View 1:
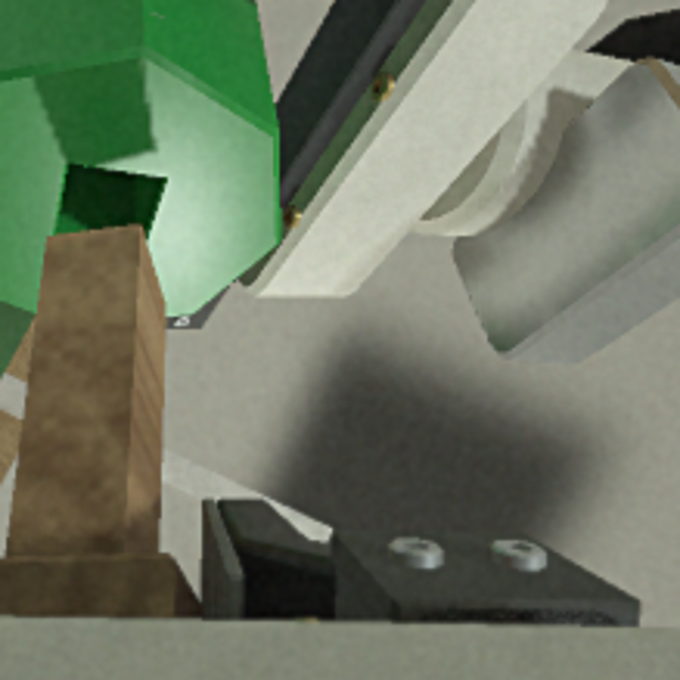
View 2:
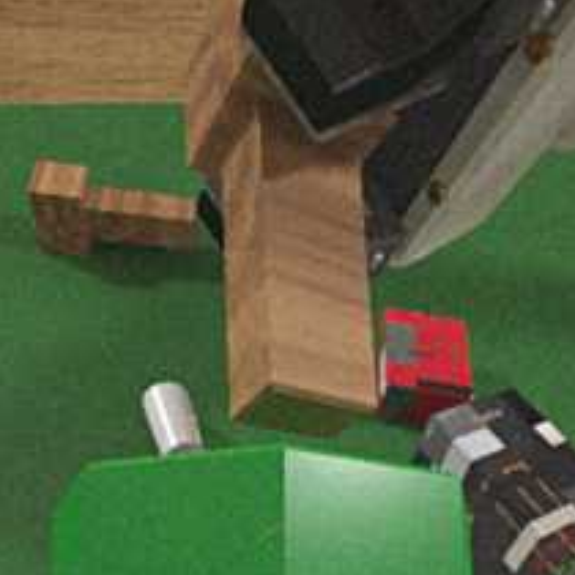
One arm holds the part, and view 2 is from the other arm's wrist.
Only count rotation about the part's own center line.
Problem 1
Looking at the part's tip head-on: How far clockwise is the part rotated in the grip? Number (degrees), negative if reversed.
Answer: +13
